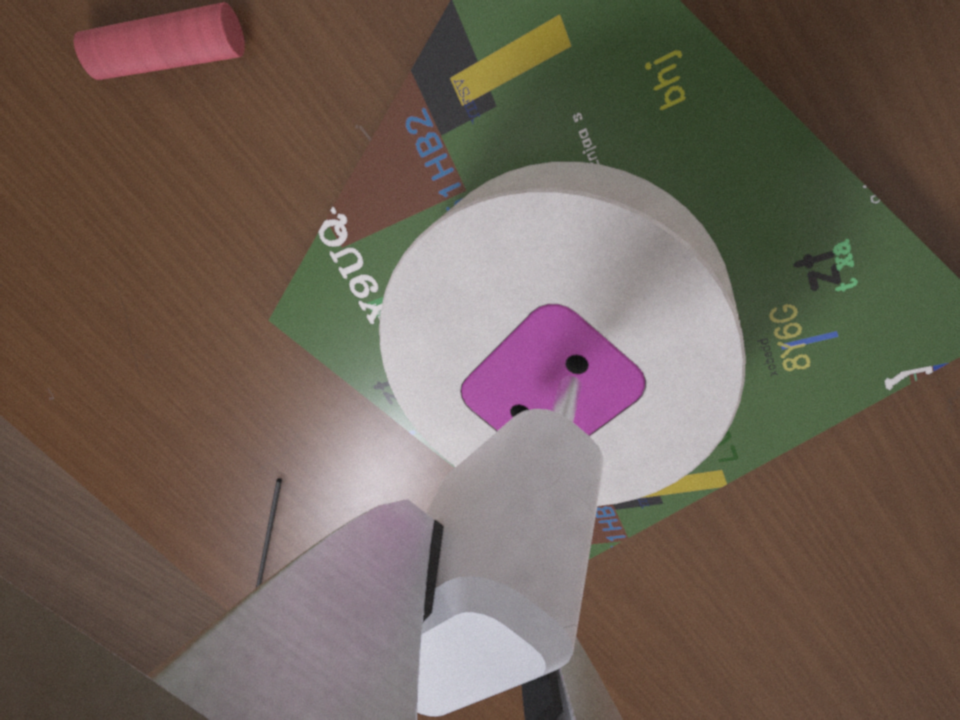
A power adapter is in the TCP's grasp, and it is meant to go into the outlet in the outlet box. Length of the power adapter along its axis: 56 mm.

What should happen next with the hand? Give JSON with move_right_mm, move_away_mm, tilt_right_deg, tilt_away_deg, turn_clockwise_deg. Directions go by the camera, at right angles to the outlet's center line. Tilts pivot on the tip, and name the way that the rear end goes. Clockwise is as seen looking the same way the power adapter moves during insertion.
{"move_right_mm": 0.1, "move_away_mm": 0.1, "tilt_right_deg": 0, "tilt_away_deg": 0, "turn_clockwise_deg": 0}
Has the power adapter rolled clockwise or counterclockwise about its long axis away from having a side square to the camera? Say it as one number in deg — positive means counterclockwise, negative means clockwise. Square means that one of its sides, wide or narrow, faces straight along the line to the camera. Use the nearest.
-25.0
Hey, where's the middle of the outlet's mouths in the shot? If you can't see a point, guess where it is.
[547, 389]
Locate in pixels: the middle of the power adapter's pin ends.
[540, 409]
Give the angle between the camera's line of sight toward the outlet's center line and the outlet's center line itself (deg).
35.3
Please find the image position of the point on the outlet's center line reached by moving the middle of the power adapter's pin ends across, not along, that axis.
[540, 410]
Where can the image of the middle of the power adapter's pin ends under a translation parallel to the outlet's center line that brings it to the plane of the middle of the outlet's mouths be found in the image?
[547, 389]
